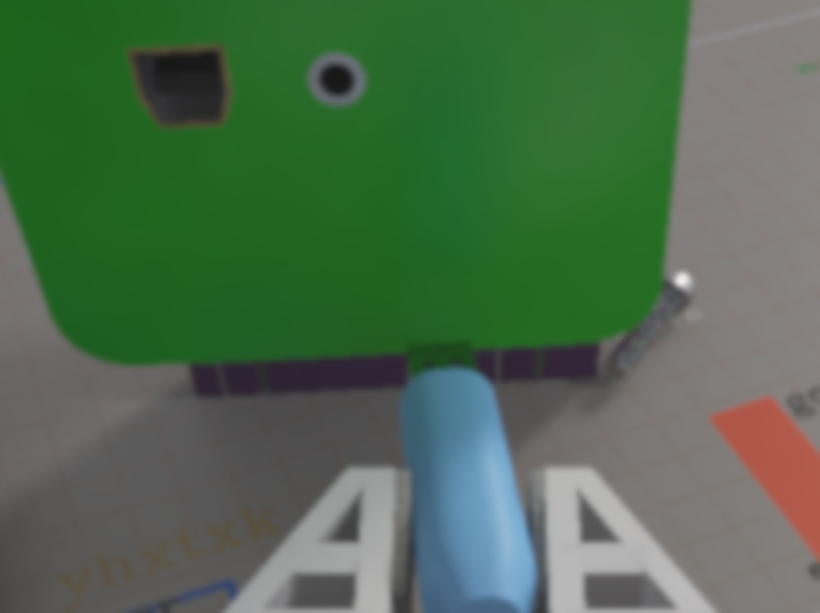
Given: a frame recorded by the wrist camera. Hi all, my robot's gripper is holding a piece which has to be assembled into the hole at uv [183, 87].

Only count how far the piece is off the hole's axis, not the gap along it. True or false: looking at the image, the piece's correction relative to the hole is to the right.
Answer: False
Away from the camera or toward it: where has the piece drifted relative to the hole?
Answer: Away from it
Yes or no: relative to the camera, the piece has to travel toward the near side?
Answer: Yes
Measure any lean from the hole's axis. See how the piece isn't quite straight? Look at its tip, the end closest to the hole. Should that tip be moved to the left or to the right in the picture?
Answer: Right
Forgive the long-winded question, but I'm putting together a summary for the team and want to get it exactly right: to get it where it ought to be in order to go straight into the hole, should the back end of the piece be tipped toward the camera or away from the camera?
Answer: Away
